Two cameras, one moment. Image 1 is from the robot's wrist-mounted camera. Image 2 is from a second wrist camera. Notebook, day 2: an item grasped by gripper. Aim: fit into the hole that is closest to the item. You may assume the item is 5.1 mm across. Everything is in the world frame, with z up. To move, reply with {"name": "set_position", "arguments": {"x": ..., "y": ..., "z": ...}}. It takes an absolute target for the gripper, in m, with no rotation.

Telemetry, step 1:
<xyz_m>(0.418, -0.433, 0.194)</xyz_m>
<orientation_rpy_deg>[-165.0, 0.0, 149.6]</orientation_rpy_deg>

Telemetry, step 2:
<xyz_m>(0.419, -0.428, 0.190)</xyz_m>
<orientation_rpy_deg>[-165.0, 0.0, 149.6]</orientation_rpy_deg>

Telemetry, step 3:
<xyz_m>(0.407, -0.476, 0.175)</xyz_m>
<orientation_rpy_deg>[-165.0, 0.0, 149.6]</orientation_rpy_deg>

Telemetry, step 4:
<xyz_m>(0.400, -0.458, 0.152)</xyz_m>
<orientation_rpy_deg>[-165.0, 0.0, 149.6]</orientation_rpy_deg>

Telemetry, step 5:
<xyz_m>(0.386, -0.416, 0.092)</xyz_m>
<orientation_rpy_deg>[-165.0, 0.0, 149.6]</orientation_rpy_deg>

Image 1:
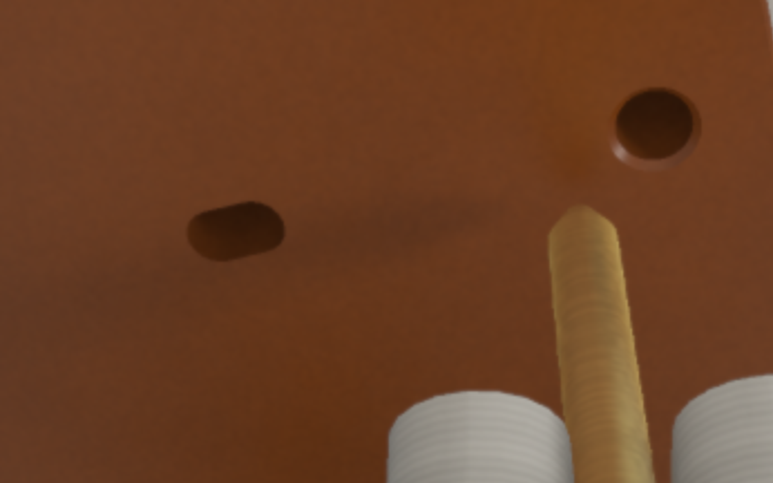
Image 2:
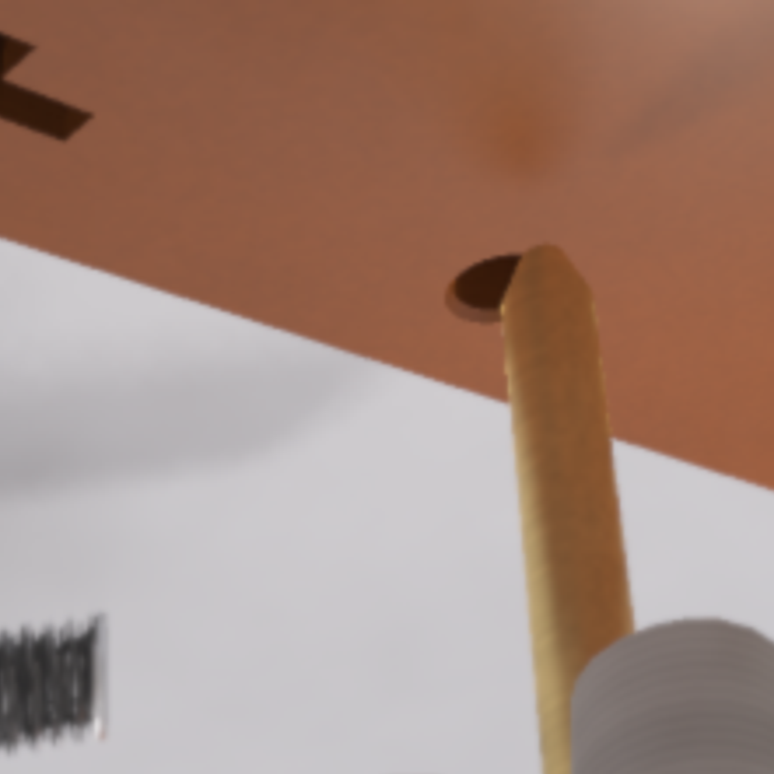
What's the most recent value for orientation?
[-165.0, 0.0, 149.6]

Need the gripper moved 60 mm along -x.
{"name": "set_position", "arguments": {"x": 0.326, "y": -0.416, "z": 0.092}}

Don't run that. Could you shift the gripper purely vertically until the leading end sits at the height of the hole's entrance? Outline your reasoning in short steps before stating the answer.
Now at (0.386, -0.416, 0.092)
Move by (0.000, 0.000, -0.003)
x: 0.386 + 0.000 = 0.386
y: -0.416 + 0.000 = -0.416
z: 0.092 - 0.003 = 0.089
So: {"name": "set_position", "arguments": {"x": 0.386, "y": -0.416, "z": 0.089}}
